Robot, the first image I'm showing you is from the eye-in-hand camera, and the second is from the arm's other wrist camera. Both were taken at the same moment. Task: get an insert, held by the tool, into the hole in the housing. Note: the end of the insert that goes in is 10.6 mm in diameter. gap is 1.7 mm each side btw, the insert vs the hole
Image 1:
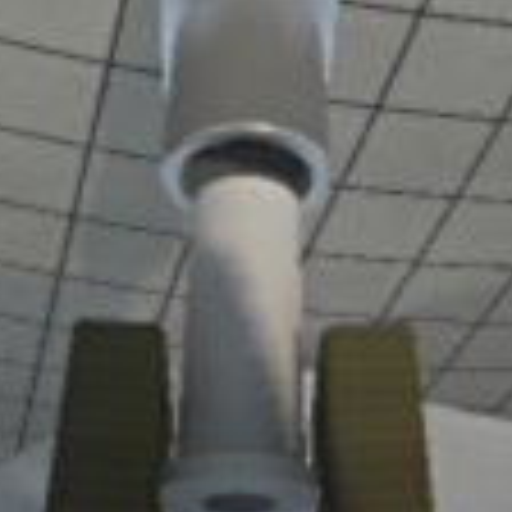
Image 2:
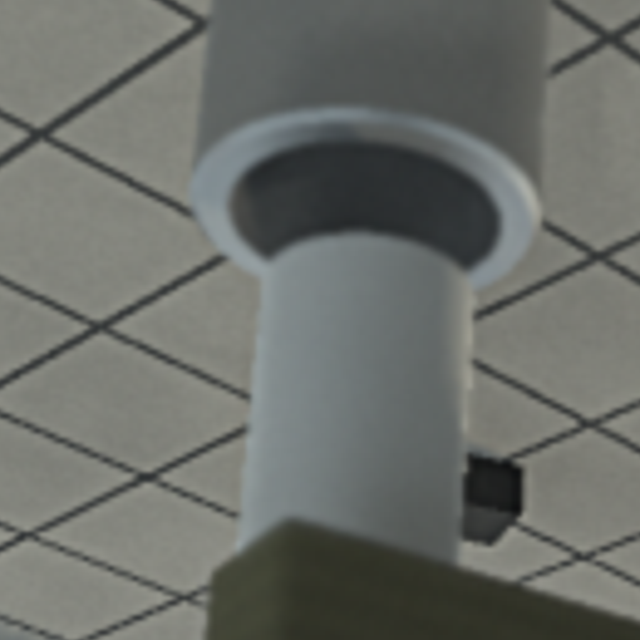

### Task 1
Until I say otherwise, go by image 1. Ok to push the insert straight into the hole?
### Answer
Yes. It's lined up and straight, so push it straight in.

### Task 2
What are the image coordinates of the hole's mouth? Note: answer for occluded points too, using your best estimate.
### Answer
(245, 180)

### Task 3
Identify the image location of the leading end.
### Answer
(245, 207)

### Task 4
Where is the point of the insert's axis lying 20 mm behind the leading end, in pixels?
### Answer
(242, 374)

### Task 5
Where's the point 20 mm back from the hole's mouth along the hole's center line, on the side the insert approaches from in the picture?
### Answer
(242, 340)

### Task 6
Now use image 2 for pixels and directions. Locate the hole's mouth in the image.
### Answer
(365, 219)

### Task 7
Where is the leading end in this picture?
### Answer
(368, 292)

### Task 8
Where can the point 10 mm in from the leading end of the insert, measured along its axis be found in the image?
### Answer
(354, 471)

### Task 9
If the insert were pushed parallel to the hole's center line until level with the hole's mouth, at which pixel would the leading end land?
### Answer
(373, 222)

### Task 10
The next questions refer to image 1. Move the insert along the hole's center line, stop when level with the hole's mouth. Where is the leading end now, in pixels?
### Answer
(245, 177)
